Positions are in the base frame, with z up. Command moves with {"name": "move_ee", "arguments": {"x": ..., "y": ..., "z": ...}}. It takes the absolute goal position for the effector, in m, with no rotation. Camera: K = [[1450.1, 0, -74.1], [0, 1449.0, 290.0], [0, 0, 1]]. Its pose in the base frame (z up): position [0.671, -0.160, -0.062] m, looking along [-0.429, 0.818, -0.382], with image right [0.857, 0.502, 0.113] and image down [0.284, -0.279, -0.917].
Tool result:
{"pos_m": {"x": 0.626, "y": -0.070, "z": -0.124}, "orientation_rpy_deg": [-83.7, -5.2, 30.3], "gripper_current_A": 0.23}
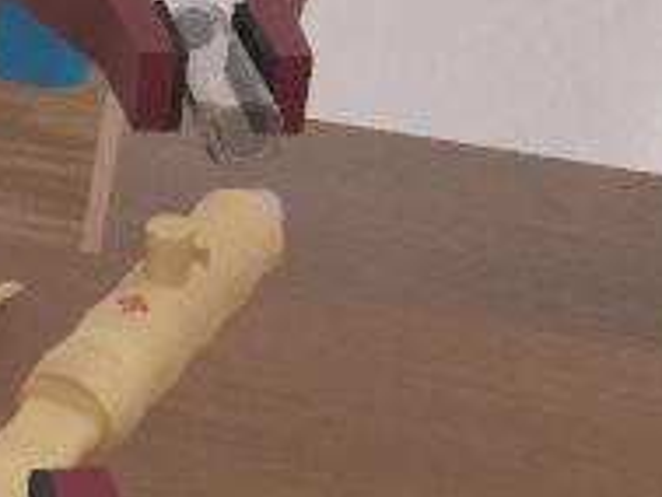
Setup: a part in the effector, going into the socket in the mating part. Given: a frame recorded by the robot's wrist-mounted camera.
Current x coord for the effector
0.626

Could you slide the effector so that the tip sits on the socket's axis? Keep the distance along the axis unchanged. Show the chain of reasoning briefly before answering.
Now at {"x": 0.626, "y": -0.070, "z": -0.124}
Move by {"x": 0.002, "y": 0.001, "z": 0.000}
x: 0.626 + 0.002 = 0.628
y: -0.070 + 0.001 = -0.069
z: -0.124 + 0.000 = -0.124
Answer: {"name": "move_ee", "arguments": {"x": 0.628, "y": -0.069, "z": -0.124}}
